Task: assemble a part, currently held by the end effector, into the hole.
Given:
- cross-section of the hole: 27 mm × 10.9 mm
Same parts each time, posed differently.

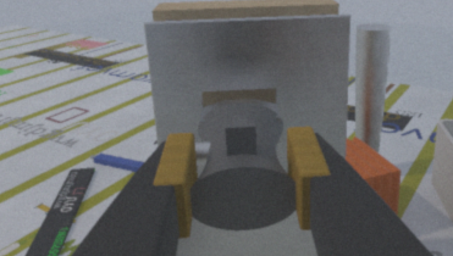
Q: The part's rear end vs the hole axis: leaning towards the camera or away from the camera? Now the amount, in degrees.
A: 0 degrees

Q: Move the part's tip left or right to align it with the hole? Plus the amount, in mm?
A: 0 mm

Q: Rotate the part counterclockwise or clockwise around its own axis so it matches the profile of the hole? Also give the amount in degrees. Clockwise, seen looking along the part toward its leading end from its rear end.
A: 0 degrees

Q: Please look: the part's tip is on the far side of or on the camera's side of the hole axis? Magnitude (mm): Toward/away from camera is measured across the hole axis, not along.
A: 0 mm

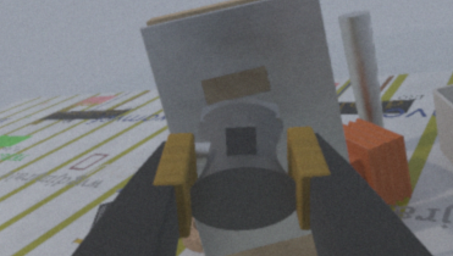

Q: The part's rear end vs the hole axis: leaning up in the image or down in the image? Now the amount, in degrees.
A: 6 degrees down

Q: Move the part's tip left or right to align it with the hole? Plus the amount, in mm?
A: 0 mm

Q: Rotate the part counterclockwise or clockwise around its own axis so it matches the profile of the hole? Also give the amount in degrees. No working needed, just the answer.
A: 10 degrees counterclockwise

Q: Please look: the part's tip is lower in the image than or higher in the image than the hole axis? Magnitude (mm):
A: 2 mm lower

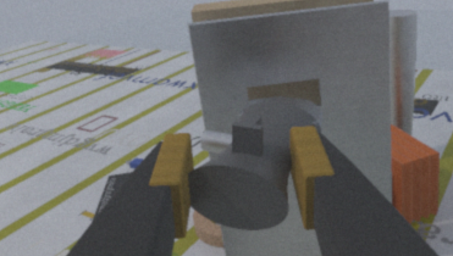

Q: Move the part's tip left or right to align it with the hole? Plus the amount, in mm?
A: 3 mm left

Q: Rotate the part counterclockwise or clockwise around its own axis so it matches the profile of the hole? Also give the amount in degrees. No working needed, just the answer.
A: 7 degrees counterclockwise

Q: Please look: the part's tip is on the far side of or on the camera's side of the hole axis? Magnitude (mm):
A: 1 mm to the far side

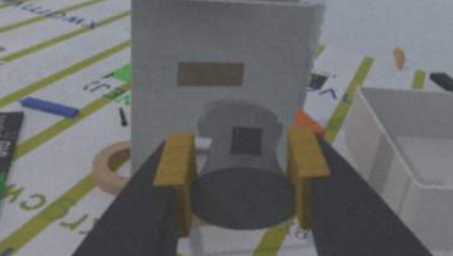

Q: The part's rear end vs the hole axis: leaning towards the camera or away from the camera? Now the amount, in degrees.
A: 11 degrees towards

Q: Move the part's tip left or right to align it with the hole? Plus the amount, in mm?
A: 7 mm left

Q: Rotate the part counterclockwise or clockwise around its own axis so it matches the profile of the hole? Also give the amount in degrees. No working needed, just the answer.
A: 0 degrees

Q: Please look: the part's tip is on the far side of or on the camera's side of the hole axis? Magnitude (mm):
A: 3 mm to the far side

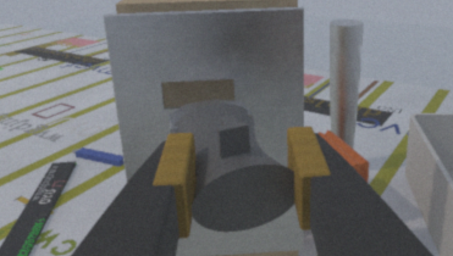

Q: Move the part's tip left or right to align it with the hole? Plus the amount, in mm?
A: 2 mm left

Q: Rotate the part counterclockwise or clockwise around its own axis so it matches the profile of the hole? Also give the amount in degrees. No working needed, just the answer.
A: 2 degrees clockwise

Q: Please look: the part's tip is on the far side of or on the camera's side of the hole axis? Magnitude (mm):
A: 1 mm to the far side

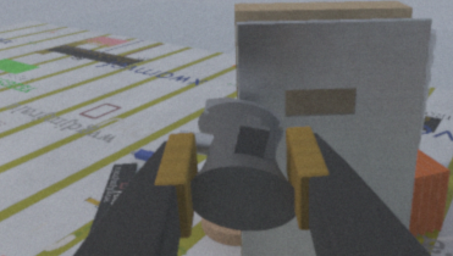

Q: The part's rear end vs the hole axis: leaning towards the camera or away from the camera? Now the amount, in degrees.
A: 0 degrees

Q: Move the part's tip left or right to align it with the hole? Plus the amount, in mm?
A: 29 mm right

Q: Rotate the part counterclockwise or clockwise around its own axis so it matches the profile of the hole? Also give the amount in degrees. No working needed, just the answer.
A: 13 degrees counterclockwise

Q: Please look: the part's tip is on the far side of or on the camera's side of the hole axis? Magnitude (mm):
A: 10 mm to the camera's side
